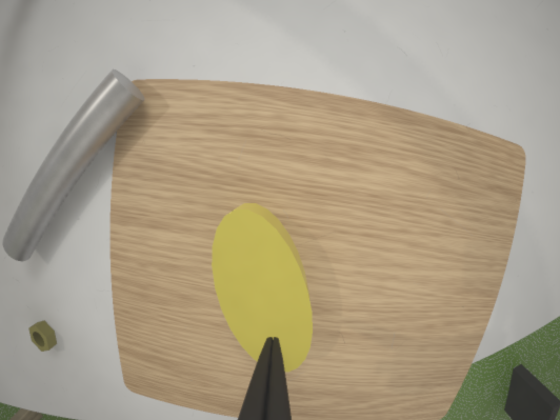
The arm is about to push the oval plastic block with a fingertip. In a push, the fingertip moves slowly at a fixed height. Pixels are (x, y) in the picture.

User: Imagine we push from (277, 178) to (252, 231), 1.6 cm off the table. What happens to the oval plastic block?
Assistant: It slides, and turns counterclockwise by about 10° (seen from above).

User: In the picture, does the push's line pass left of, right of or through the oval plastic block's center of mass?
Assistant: Left of it

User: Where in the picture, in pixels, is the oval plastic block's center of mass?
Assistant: (265, 289)

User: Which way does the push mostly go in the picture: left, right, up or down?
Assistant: down
